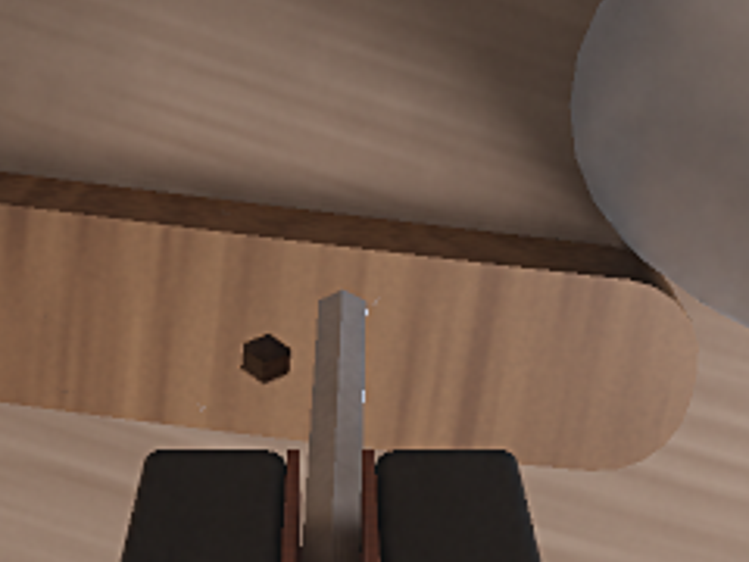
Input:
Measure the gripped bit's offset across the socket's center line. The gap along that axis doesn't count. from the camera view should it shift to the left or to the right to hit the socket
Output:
to the left
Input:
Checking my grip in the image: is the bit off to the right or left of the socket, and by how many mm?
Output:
Right, 6.0 mm
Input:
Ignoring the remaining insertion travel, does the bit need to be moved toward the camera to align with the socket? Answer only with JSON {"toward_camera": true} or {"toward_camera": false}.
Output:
{"toward_camera": false}
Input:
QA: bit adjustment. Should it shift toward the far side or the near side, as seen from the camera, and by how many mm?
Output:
Far side, 13.3 mm
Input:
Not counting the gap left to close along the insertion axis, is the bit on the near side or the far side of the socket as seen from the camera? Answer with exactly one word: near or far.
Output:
near
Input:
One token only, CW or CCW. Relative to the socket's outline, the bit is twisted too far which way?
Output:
CCW
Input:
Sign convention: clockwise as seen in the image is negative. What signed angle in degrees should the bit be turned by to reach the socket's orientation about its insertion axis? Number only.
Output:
-7
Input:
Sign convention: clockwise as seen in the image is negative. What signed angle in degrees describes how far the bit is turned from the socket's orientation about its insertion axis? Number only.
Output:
7
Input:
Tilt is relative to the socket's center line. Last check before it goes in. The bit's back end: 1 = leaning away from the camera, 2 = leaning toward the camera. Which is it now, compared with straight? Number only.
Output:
1
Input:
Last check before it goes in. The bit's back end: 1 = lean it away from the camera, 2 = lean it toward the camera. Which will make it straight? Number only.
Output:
2
